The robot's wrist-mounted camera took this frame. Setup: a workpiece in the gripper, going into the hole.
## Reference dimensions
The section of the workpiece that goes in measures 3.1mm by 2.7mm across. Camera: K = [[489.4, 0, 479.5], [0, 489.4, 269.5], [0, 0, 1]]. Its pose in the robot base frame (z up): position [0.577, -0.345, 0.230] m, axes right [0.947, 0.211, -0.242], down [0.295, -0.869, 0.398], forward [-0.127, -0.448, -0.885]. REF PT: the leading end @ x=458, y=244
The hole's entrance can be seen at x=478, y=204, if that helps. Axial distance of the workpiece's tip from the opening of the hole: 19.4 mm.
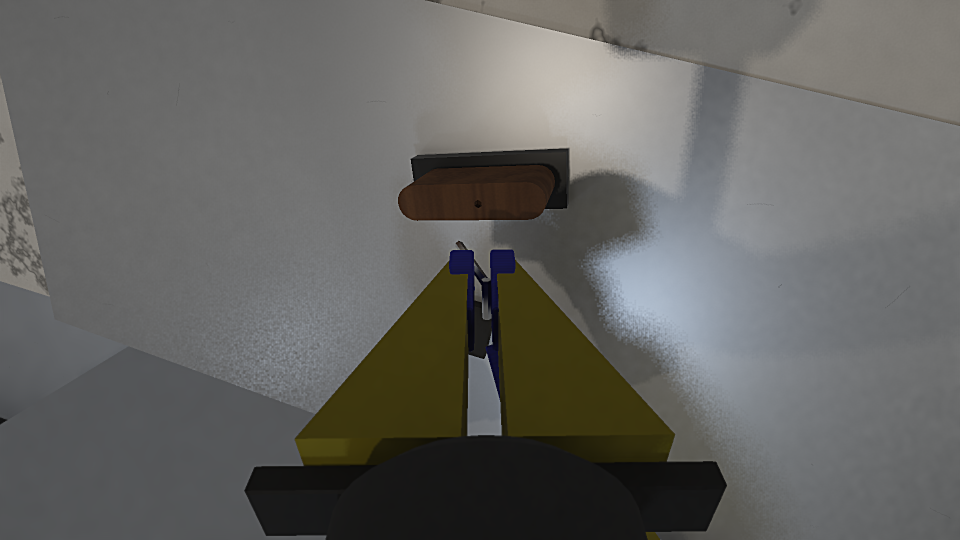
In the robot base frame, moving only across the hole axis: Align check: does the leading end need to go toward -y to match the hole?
no

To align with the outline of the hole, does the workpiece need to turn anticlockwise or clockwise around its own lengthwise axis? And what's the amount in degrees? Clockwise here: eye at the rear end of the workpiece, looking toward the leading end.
Can't tell exactly from this view: somewhere between 24 deg clockwise and 8 deg anticlockwise. A closer look or another angle would help.

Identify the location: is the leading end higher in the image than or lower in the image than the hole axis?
lower

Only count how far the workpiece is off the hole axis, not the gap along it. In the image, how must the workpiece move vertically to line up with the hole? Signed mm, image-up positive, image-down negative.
+10.6 mm

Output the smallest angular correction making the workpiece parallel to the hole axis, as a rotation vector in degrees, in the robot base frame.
[6, -30, 0]

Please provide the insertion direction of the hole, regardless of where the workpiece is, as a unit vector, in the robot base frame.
[0.00, 0.00, -1.00]

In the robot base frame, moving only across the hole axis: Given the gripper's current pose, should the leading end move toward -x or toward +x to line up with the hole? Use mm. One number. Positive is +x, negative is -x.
0.3

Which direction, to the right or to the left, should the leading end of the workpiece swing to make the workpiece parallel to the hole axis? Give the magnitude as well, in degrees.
right, 30 deg

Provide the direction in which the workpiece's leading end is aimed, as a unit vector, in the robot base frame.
[-0.50, -0.10, -0.86]

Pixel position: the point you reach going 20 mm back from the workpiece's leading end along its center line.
x=472, y=264

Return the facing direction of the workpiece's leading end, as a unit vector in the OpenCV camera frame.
[-0.28, -0.40, 0.87]

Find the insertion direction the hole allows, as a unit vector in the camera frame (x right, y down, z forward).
[0.24, -0.40, 0.88]

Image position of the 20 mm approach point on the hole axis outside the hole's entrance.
x=464, y=218

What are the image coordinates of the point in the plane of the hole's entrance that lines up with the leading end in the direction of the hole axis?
x=471, y=228
